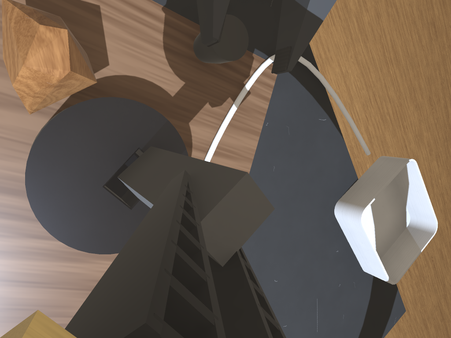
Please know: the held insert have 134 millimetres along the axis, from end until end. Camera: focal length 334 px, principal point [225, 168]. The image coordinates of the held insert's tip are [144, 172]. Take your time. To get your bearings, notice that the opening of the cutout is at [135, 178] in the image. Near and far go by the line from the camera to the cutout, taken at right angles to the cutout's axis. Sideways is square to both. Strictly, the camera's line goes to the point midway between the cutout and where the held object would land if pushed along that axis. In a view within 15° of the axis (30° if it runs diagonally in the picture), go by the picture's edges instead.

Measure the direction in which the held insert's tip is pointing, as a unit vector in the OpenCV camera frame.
[-0.49, -0.14, 0.86]
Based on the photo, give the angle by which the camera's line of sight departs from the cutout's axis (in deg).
16.5°
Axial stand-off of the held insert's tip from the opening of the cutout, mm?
Unclear from this far: roughly 0 to 9 mm. A closer look would settle it.
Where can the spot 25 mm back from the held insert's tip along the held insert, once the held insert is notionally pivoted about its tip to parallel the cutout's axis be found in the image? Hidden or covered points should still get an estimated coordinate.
[154, 177]
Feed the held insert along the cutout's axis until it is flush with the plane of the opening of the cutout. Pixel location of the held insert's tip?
[144, 172]
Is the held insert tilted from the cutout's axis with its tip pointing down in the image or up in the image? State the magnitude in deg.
Up, 0.4°
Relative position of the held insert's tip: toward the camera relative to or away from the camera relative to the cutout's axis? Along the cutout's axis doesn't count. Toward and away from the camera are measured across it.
Away
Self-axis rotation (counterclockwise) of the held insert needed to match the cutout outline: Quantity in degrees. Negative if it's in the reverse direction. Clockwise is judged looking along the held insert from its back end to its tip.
5.0
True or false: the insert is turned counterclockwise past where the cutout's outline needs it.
False
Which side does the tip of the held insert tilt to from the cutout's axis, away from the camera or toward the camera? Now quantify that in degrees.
Toward, 0.7°
